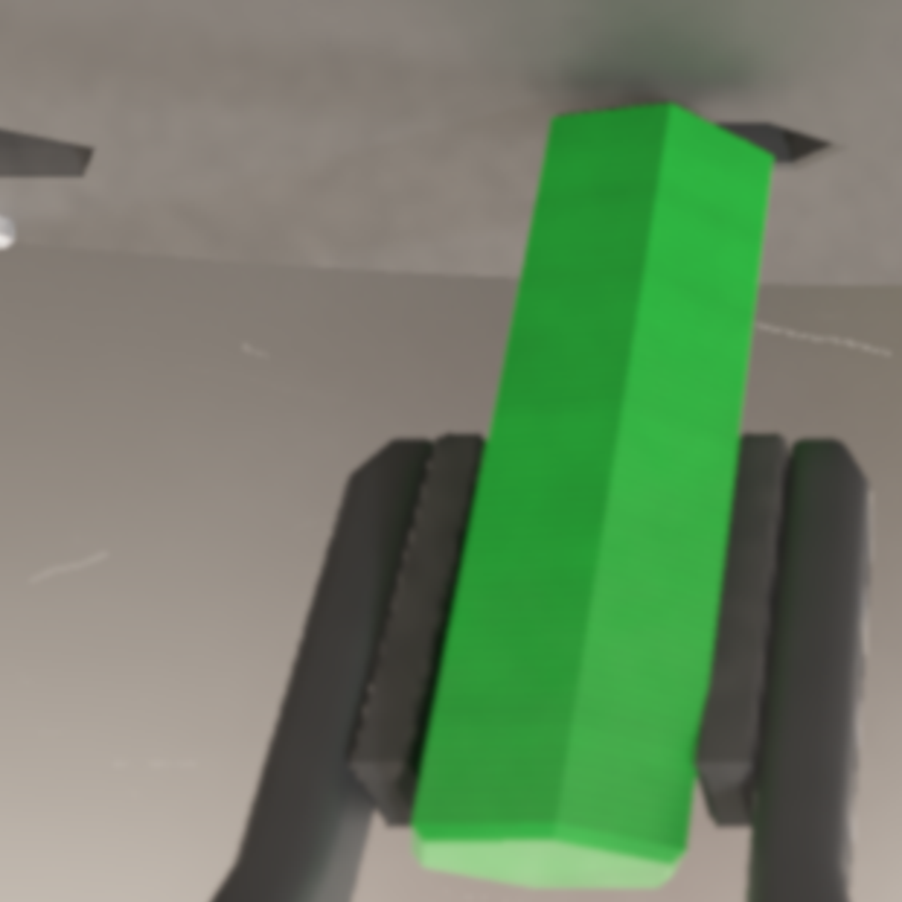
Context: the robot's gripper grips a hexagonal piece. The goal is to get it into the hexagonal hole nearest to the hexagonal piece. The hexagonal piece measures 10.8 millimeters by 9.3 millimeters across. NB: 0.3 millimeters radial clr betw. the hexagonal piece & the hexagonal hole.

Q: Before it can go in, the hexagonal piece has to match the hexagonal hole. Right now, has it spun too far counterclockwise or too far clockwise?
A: counterclockwise

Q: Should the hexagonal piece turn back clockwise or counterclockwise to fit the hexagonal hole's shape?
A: clockwise

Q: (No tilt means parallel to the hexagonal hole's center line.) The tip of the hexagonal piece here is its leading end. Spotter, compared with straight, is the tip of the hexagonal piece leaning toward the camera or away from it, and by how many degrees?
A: Away from the camera, 19°

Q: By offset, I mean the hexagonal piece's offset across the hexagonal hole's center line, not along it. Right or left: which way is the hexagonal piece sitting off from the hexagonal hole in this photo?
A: left

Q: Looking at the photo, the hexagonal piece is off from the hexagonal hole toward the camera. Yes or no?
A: Yes

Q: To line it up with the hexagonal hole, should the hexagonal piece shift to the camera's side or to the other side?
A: the other side

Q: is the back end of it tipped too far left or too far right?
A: left
